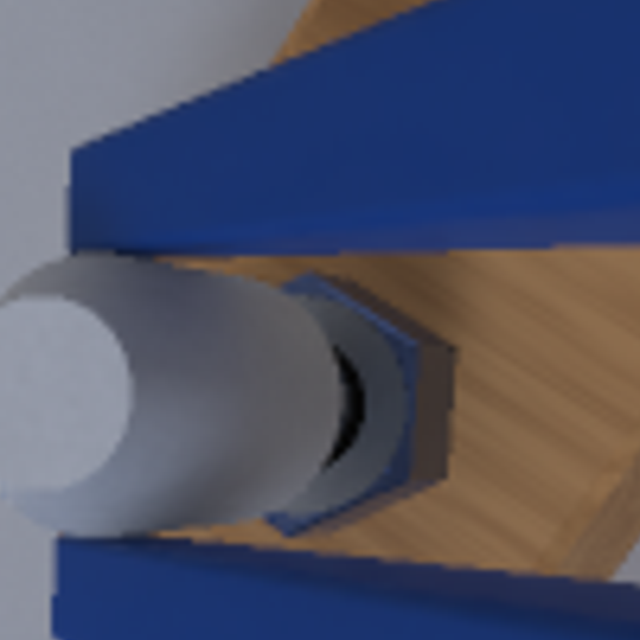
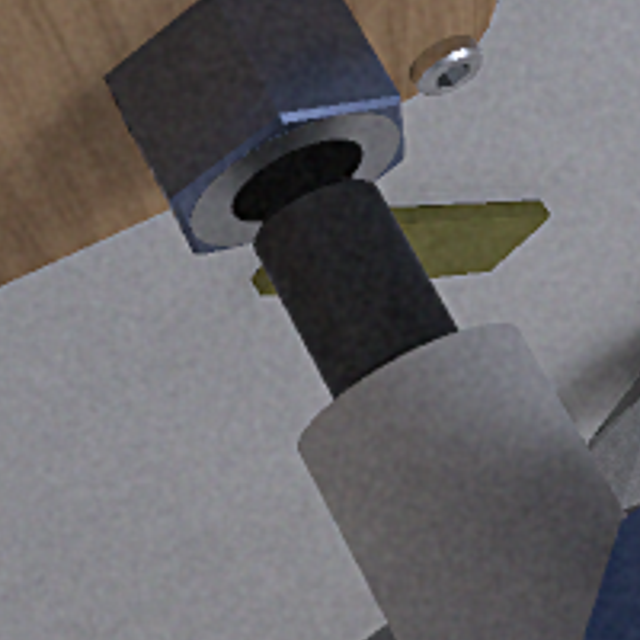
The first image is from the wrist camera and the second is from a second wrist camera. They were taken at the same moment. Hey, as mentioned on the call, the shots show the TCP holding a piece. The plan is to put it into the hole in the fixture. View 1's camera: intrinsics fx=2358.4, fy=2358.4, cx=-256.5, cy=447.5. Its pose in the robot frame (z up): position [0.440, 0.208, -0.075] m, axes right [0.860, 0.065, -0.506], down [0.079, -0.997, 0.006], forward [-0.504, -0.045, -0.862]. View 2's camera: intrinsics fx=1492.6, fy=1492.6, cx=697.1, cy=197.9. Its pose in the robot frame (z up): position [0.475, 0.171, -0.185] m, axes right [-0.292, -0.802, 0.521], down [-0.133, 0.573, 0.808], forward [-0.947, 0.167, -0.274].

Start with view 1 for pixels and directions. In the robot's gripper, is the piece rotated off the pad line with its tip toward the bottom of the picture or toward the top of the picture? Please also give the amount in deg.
0.0°
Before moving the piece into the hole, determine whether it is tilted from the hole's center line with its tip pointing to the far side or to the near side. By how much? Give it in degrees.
far side, 0.4°
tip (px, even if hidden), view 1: [289, 402]
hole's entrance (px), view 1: [296, 404]
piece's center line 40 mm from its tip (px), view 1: [46, 393]
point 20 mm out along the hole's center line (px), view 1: [190, 401]
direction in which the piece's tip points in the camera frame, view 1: [0.50, -0.01, 0.87]
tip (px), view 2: [308, 203]
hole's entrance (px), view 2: [298, 180]
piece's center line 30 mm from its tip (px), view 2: [541, 626]
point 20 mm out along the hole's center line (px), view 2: [448, 451]
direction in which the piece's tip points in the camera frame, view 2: [-0.52, -0.81, 0.28]
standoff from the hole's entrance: 1.7 mm
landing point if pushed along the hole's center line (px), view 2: [296, 182]
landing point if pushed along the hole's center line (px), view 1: [296, 402]
